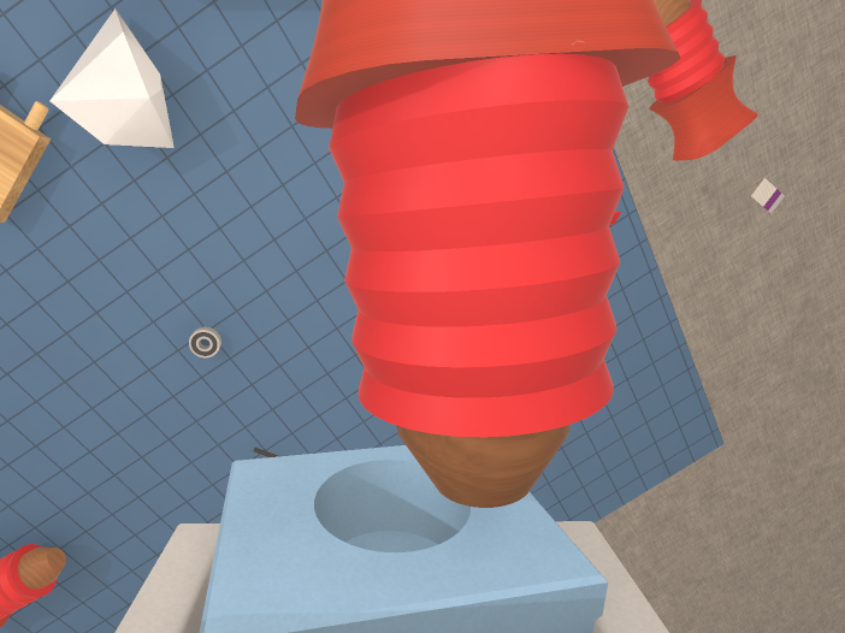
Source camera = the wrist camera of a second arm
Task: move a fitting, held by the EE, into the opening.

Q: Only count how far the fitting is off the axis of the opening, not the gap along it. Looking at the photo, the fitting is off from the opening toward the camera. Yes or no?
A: Yes
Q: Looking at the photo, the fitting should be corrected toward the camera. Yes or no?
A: No
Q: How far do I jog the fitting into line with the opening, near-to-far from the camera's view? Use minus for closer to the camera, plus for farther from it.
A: +3 mm
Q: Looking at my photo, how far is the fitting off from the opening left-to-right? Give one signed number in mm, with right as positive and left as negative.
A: +16 mm
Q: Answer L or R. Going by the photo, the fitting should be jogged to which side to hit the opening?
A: L
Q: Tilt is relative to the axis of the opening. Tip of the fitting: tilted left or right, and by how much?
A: Right by 6°
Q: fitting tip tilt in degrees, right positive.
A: 6
